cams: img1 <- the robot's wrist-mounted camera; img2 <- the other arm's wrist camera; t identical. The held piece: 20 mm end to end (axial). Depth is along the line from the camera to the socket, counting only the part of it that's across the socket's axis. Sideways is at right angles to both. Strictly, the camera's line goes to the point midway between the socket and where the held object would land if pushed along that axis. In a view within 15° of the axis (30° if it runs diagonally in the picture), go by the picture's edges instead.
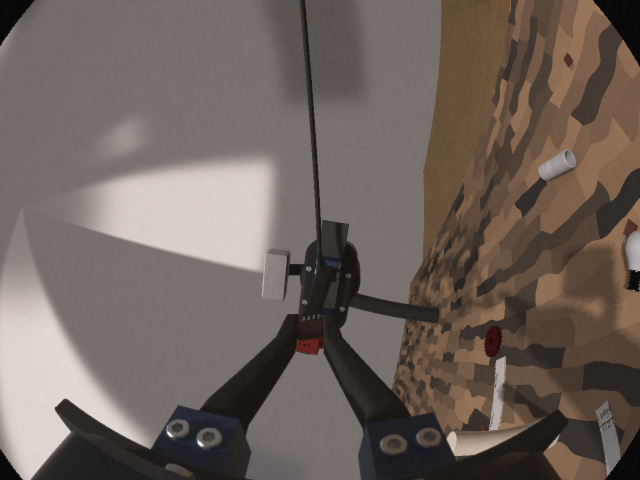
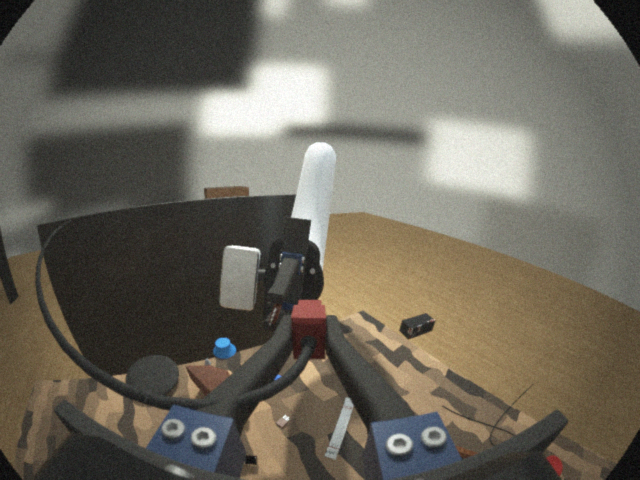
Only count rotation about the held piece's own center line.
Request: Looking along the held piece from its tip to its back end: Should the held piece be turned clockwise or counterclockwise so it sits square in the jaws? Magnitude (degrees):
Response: Counterclockwise, 12 degrees
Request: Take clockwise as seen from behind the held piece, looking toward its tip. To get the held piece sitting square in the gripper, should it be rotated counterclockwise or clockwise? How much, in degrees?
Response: Clockwise, 12 degrees
